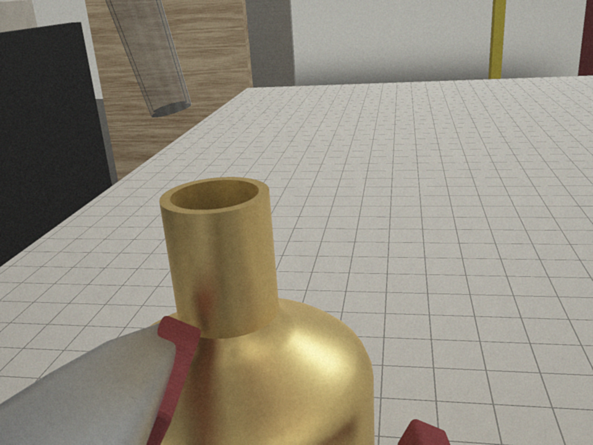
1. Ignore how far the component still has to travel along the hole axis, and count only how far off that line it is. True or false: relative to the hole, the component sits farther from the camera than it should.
True
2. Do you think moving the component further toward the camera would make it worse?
No
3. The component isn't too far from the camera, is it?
Yes, it is.
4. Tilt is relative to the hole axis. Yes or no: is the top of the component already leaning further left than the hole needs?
yes
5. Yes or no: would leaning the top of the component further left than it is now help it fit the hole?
no
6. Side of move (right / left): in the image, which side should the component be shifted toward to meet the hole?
Right
